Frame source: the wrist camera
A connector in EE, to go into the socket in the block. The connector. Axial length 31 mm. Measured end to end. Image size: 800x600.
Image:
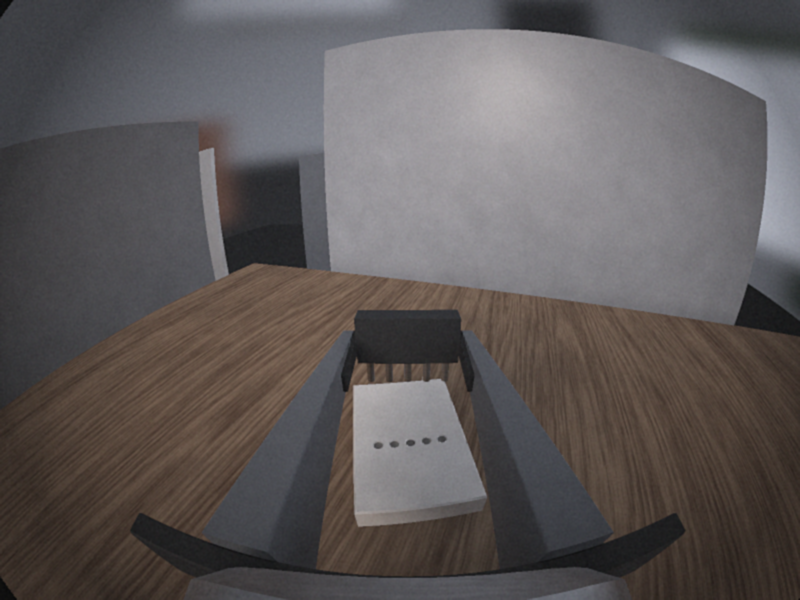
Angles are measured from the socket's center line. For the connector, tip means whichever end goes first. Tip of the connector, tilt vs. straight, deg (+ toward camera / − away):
4°
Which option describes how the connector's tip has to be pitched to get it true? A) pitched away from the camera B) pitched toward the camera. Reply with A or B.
A
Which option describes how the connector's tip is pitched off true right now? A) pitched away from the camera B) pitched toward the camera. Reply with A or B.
B
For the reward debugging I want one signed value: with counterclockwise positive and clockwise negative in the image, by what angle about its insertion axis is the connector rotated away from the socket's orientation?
-8°
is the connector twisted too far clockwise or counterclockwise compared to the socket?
clockwise
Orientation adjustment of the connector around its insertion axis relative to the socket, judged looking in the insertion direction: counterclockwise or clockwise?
counterclockwise
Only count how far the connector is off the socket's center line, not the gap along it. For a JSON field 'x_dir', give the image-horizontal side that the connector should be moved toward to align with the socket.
right
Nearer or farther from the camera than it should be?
farther
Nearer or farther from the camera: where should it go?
nearer
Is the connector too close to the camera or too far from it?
Too far
